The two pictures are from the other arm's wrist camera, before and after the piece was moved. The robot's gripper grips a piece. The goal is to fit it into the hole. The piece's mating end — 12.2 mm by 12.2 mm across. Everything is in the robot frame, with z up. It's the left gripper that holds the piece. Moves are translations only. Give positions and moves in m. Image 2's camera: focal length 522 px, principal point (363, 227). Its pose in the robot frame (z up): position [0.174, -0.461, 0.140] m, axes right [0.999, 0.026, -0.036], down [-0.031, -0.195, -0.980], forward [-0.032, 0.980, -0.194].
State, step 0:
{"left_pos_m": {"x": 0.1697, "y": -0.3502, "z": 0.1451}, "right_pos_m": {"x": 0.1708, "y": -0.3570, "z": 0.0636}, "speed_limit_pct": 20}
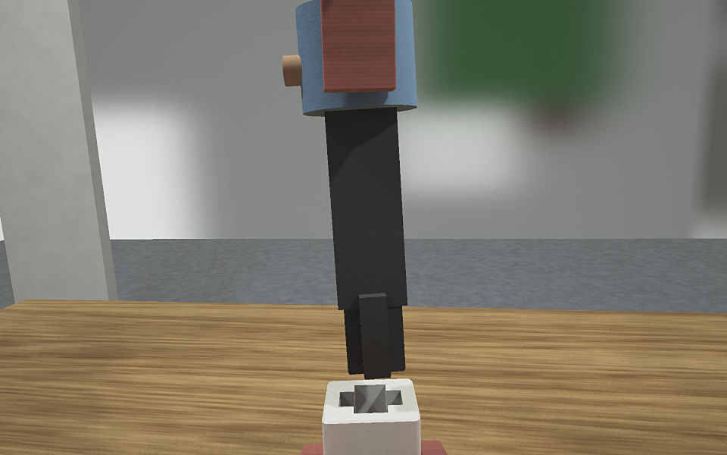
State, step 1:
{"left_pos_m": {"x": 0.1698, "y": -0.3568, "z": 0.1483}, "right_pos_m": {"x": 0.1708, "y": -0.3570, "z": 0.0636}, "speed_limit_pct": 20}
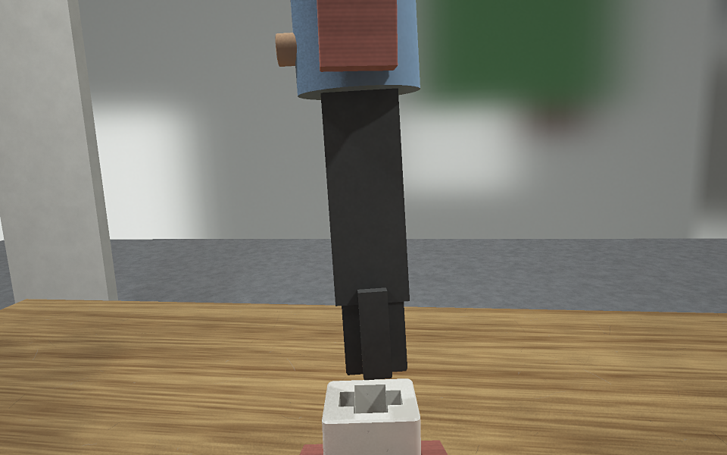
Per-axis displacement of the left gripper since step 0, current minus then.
{"x": 0.0001, "y": -0.0066, "z": 0.0032}
